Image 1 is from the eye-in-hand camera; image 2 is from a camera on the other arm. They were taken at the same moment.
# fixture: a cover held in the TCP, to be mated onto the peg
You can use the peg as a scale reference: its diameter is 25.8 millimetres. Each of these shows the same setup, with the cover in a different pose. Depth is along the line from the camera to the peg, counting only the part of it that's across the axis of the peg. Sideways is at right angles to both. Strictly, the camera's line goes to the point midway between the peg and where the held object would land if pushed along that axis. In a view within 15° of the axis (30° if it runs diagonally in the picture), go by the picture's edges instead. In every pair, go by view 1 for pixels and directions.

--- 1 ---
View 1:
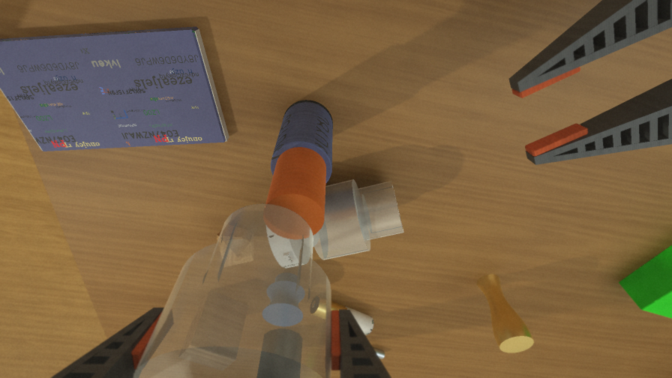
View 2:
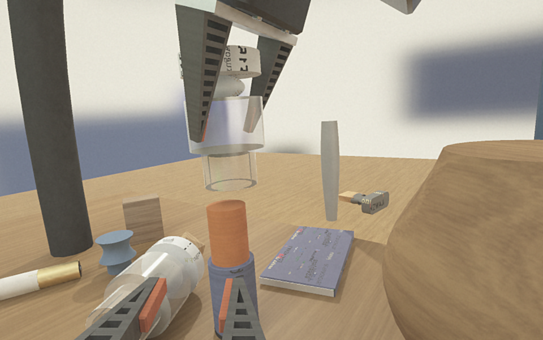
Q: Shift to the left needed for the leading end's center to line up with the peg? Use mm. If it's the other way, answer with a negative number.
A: -8.7
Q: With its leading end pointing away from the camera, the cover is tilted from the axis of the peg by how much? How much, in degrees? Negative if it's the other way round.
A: 0.2
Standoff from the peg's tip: 11.7 mm

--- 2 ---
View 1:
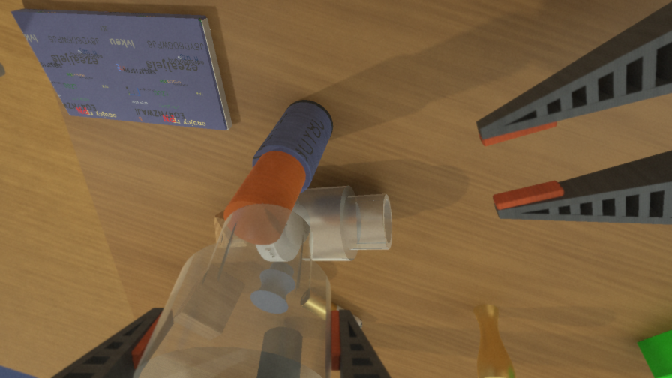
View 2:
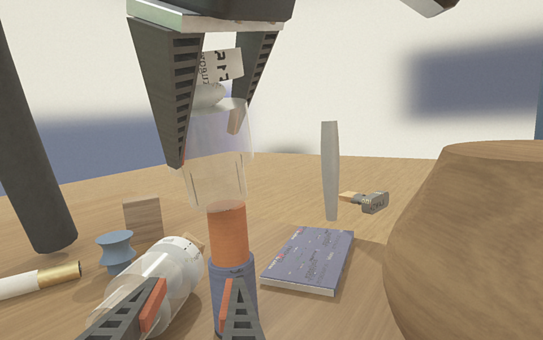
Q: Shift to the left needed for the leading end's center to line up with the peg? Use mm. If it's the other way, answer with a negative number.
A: 8.3
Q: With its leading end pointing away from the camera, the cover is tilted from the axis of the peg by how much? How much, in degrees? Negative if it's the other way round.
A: 7.8
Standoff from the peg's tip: 8.2 mm

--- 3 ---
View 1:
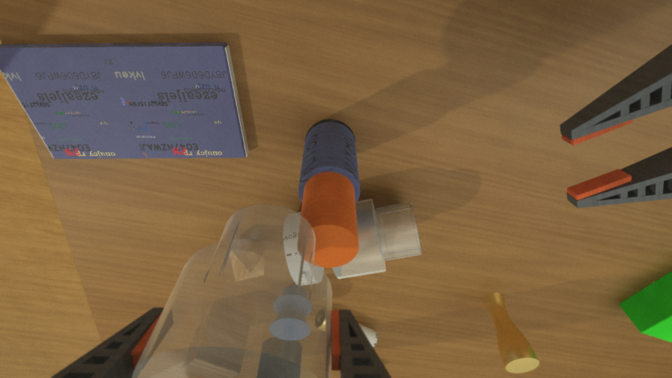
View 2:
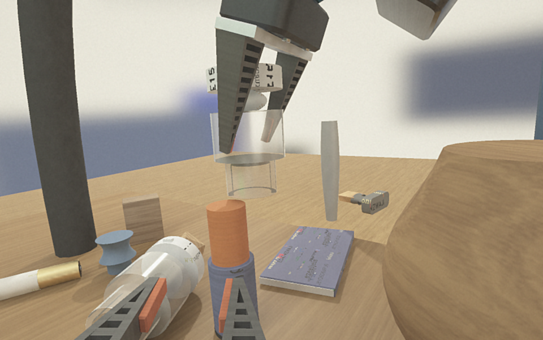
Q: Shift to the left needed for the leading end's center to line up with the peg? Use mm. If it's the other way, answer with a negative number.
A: -23.5
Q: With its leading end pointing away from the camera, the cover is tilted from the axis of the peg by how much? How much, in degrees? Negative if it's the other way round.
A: -0.1
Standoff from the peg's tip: 2.9 mm
